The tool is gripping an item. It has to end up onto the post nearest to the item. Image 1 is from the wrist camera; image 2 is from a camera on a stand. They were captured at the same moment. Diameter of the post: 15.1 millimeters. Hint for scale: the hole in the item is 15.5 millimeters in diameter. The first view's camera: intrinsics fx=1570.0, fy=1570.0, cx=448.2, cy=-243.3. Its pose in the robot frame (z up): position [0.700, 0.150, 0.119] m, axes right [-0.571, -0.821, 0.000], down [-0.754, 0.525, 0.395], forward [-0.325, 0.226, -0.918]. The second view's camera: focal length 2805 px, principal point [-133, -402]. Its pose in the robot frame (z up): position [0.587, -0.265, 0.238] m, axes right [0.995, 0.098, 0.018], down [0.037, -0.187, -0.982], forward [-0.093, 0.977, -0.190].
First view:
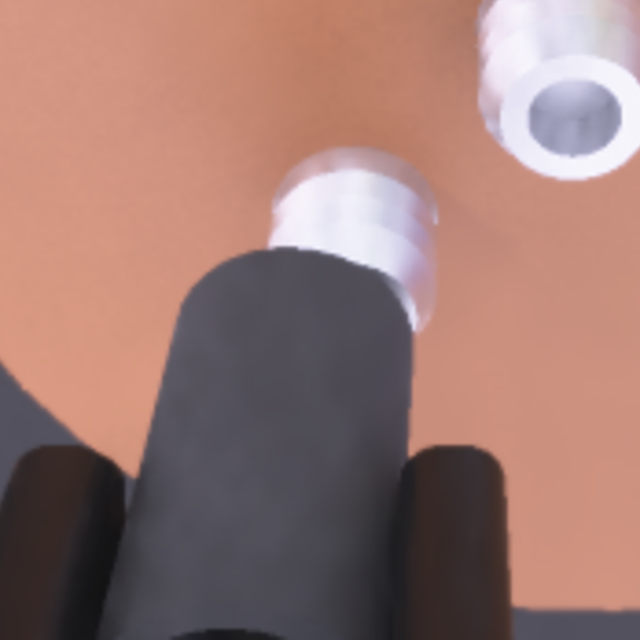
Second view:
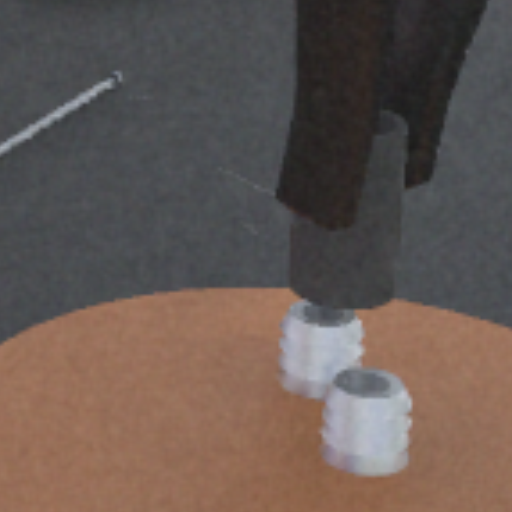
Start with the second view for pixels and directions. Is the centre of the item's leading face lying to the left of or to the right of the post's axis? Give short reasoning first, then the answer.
Leading end at [341, 288], post at [322, 312]
Gap along the axis ≈ 3.8 mm
Pushed straight on, it lands at [340, 307]
Its miss has a component of 17.6 px to the right
Scale that way ≈ 5.64 px/mm
Offset = 17.6 / 5.64 = 3.1 mm
=> Right
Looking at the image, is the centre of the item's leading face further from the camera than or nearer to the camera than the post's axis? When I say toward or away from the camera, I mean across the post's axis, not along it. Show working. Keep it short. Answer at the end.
The second view: leading end at [341, 288], post at [322, 312]
The first view: leading end at [295, 339], post at [346, 318]
Let g be the gap along the axis, d the offset away from the second view's camera, and s the offset to the right in the second view
s ≈ 3.1 mm
In the second view it looks 4.6 mm out along the axis: 0.91 g + 0.42 d = 4.6
In the first view it looks -4.0 mm across the axis (right is positive): -0.82 d - 0.57 s = -4.0
Solving: g = 3.8 mm, d = 2.7 mm
=> Further
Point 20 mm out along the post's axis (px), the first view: [330, 518]
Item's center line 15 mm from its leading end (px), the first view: [271, 491]
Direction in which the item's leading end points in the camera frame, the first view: [0.02, -0.40, 0.92]
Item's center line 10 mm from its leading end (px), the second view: [345, 236]
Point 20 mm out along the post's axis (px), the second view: [328, 208]
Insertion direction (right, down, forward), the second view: [-0.02, 0.98, 0.19]
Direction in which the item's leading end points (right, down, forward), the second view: [-0.03, 0.99, 0.17]
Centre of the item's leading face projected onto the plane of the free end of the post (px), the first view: [299, 305]
